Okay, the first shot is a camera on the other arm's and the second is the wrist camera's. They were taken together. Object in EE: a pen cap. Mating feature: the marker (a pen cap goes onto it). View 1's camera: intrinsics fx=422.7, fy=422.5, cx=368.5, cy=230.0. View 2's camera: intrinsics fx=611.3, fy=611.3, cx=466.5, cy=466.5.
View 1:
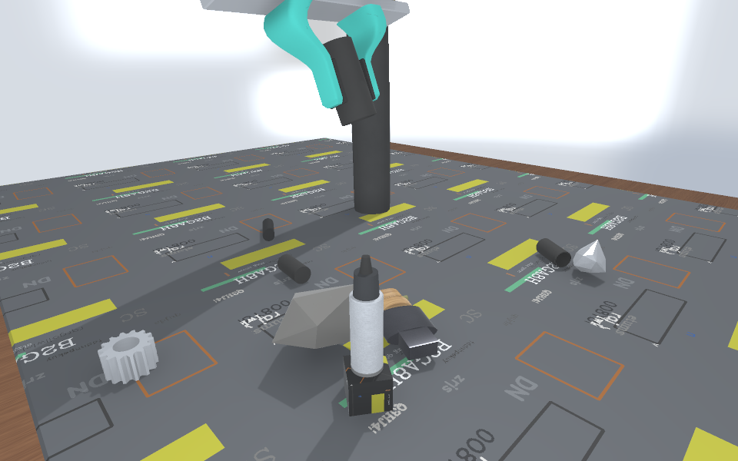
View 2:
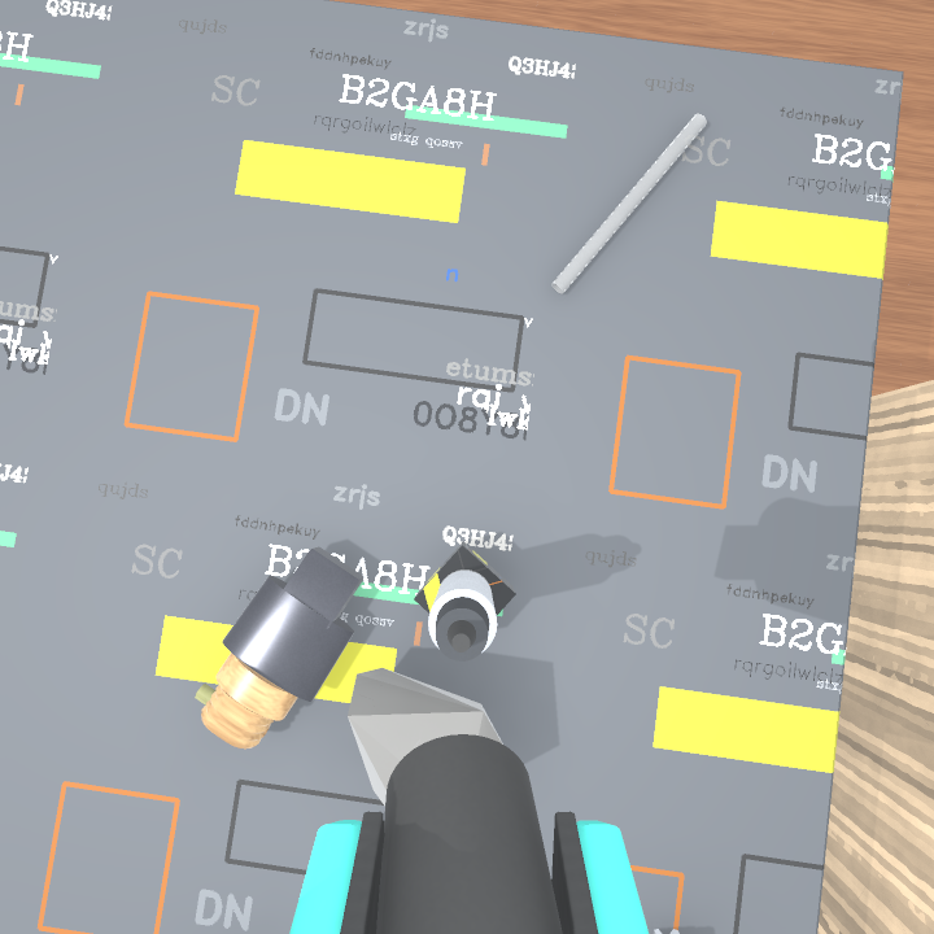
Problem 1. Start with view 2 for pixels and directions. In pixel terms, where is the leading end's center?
(458, 792)
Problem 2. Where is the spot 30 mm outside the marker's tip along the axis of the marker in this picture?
(458, 678)
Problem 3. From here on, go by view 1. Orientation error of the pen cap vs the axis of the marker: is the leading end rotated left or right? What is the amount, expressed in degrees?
19° right
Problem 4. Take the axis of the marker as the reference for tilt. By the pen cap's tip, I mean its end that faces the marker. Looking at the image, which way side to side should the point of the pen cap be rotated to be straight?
Left
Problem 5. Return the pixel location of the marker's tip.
(365, 256)
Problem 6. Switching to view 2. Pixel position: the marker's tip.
(461, 643)
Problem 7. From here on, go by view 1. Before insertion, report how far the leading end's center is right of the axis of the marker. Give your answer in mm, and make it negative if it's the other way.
-2.3
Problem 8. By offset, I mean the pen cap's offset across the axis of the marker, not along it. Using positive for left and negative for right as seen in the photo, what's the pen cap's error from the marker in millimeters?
+2.3 mm
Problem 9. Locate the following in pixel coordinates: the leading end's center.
(359, 120)
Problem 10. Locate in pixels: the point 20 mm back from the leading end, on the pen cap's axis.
(345, 79)
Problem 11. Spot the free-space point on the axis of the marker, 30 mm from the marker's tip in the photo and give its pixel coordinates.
(365, 203)
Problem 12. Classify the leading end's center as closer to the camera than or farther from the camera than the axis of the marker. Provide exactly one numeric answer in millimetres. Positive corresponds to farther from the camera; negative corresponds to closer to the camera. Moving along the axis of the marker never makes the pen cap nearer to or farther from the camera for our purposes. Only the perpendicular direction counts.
0.5
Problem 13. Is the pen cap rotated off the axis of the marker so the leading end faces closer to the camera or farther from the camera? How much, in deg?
10° closer
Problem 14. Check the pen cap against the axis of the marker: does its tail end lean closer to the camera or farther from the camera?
Farther
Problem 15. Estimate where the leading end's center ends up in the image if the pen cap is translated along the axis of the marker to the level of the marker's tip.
(361, 255)
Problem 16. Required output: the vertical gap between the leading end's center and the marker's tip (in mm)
72.3
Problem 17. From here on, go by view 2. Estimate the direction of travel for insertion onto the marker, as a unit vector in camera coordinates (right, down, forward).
[0.01, 0.06, 1.00]
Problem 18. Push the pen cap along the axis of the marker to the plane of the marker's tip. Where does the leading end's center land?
(465, 651)
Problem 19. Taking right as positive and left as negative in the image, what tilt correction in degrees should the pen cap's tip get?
4°
